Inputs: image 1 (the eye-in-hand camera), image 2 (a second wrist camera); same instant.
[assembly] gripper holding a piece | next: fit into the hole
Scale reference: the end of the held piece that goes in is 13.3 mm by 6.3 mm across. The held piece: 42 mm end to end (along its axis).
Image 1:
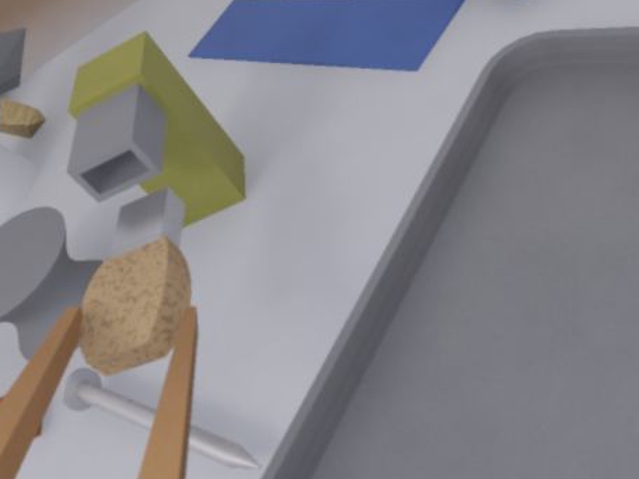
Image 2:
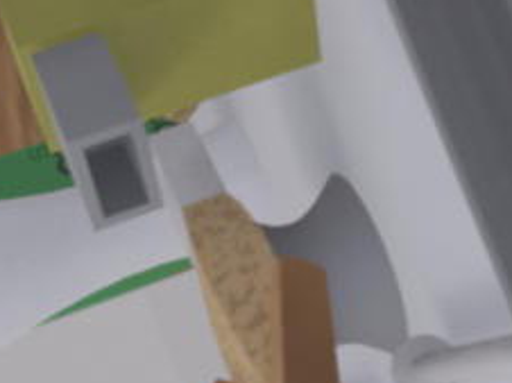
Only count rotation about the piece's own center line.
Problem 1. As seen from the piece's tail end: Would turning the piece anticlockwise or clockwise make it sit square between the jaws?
Clockwise
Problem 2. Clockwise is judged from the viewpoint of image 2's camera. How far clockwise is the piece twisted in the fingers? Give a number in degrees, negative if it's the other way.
-29
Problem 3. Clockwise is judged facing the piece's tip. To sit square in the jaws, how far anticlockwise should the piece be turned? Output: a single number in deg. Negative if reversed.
29
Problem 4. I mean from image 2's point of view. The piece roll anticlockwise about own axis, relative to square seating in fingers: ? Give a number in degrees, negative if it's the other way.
29
